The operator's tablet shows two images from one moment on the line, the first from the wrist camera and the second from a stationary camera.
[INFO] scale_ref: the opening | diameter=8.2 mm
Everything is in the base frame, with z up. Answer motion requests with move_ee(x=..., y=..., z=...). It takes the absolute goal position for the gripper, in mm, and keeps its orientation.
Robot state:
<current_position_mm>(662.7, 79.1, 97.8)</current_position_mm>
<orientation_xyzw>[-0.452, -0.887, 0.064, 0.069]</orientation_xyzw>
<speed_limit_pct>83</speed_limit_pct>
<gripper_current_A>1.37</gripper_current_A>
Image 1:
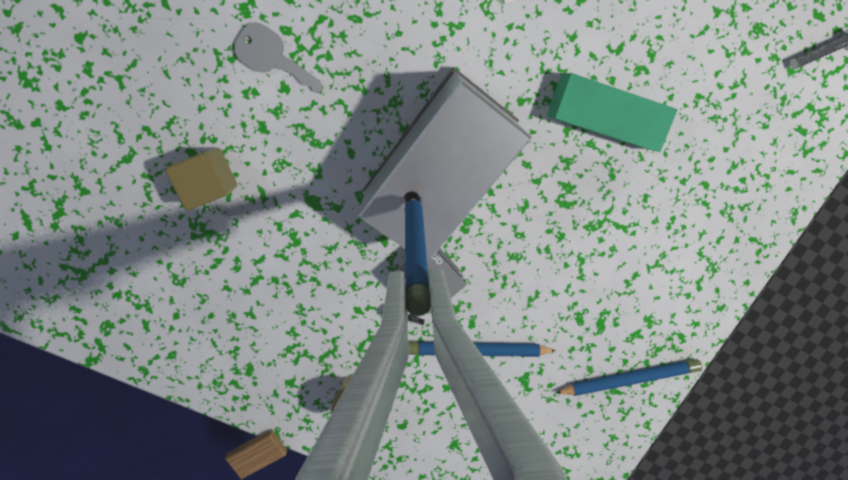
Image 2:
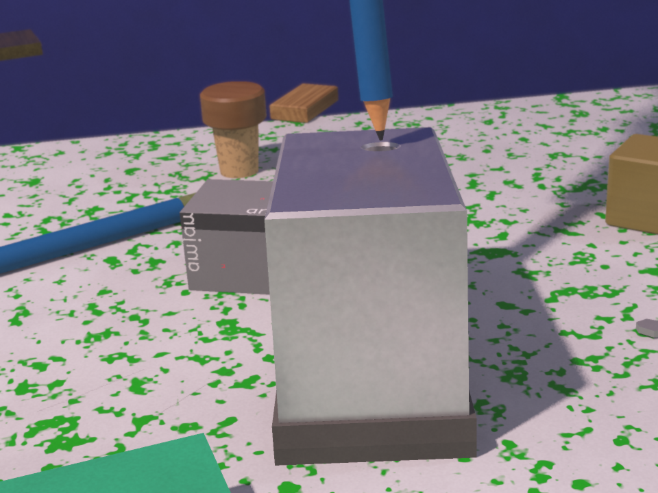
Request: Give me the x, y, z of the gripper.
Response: (662.7, 79.1, 97.8)

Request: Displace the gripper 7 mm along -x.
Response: move_ee(x=655.7, y=79.1, z=97.8)
